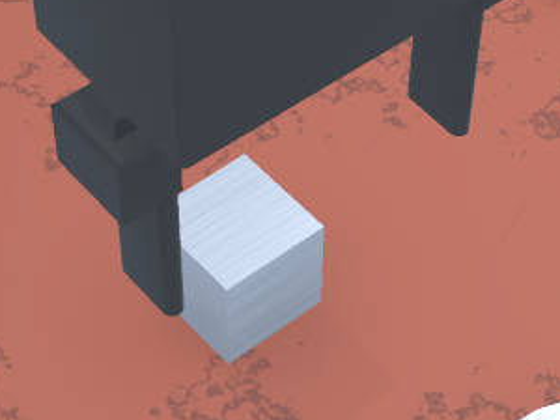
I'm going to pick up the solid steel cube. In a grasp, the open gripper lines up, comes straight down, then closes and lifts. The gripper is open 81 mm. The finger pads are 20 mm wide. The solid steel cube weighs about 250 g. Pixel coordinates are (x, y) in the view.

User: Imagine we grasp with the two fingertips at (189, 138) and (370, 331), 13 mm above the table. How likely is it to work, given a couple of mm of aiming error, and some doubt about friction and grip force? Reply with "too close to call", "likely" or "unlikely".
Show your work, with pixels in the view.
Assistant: Way in: clear.
The fingers overlap it by 18 mm from their tips.
Width at the pads: 31 mm
Once gripped, the pads press on it head-on.
Weight: about 250 g
Center of mass: (236, 258), 13 mm horizontally from the middle of where it's gripped
The pads can hold that.
Answer: likely
